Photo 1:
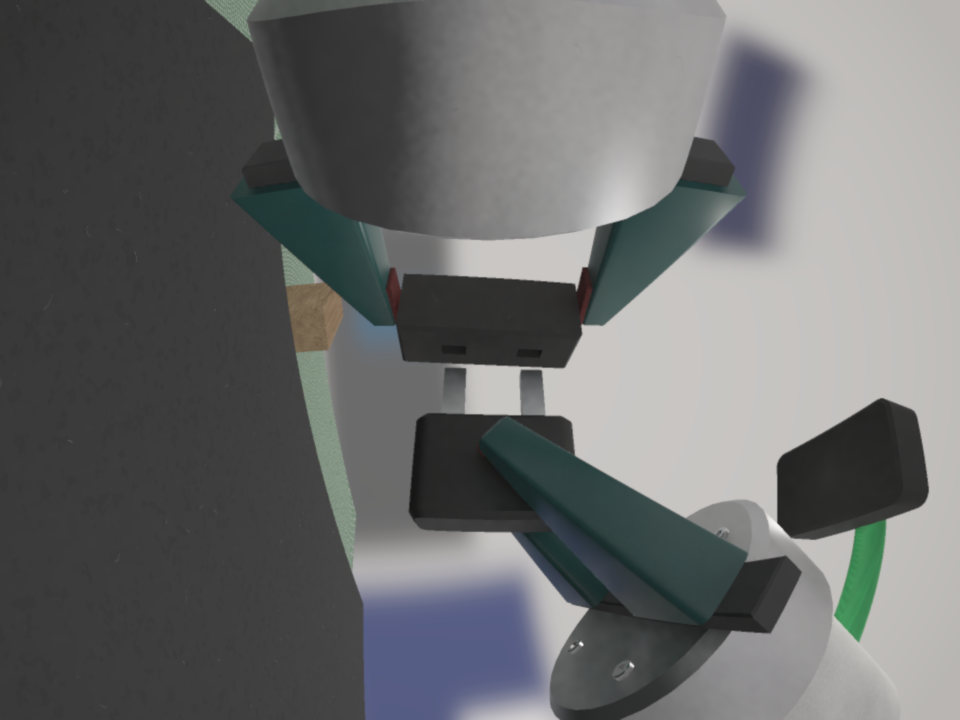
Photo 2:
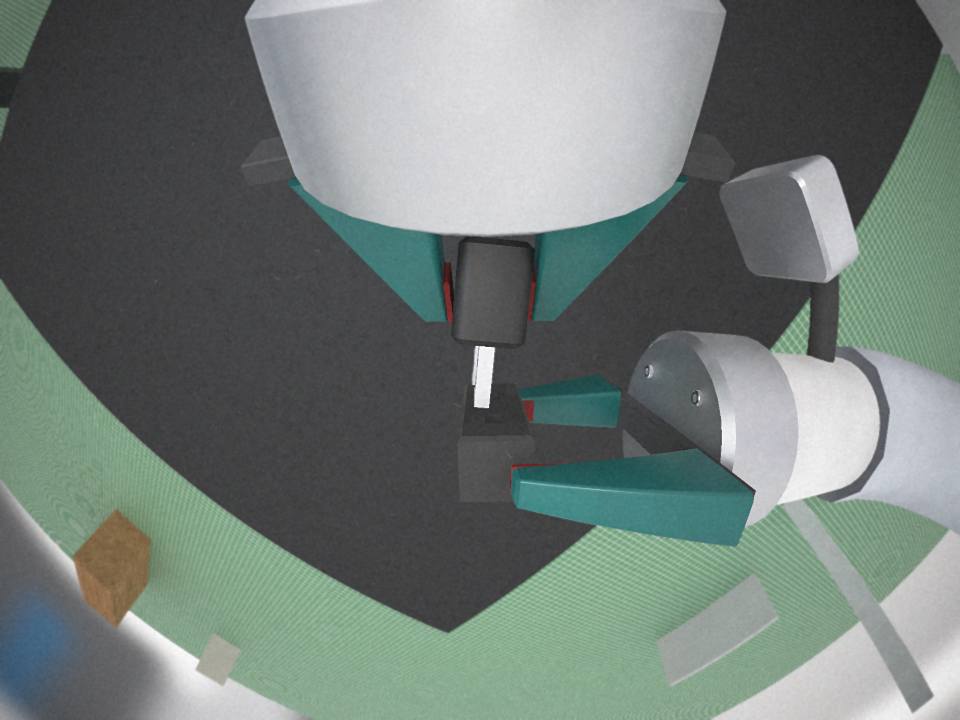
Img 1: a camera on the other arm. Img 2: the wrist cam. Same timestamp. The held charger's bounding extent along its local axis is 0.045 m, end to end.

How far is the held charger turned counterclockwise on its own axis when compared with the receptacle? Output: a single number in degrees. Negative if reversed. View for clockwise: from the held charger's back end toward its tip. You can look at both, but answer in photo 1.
+2
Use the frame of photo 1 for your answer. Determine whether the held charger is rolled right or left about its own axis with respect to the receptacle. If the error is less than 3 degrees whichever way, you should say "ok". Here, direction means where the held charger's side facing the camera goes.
ok
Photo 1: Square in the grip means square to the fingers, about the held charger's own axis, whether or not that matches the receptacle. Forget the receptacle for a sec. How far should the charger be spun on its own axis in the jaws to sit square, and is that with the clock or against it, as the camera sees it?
3 degrees with the clock
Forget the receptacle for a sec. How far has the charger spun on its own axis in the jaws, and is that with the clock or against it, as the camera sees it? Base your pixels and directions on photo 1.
3 degrees against the clock
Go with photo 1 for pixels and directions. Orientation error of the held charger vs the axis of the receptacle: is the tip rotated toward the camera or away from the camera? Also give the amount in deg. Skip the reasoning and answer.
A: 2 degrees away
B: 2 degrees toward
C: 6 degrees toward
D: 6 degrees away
D
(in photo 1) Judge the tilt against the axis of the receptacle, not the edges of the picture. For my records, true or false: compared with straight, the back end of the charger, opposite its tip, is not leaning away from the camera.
True
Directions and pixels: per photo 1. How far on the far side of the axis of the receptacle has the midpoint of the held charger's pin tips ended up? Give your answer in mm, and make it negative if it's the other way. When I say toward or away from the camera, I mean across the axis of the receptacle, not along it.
+4.0
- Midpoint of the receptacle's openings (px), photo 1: (491, 351)
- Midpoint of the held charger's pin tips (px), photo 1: (493, 371)
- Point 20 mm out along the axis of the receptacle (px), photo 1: (491, 416)
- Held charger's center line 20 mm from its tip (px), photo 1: (493, 433)
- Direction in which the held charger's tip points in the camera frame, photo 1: [0.01, -0.82, 0.57]
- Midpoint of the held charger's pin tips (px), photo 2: (479, 393)
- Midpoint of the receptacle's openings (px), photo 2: (492, 406)
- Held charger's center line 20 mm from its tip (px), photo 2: (485, 329)
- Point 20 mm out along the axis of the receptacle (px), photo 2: (492, 342)
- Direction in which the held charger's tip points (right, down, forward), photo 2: [-0.09, 0.97, 0.21]
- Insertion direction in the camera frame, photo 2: [0.01, 0.98, 0.22]
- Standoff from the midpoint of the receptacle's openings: 4.3 mm
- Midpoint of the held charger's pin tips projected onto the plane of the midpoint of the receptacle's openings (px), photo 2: (479, 407)
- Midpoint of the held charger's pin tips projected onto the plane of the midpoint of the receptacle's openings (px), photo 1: (493, 358)
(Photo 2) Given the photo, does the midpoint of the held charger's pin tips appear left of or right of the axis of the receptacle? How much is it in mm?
Left, 3.9 mm
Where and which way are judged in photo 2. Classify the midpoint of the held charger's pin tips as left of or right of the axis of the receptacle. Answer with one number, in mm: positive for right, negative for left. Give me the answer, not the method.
-3.9
